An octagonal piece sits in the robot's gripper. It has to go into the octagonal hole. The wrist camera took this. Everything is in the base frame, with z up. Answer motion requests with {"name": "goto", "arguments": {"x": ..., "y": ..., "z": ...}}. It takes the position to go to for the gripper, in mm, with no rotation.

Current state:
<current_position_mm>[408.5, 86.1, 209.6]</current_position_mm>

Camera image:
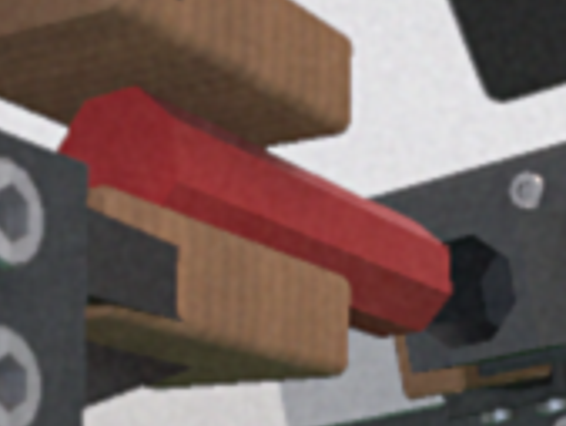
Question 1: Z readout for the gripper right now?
209.6 mm
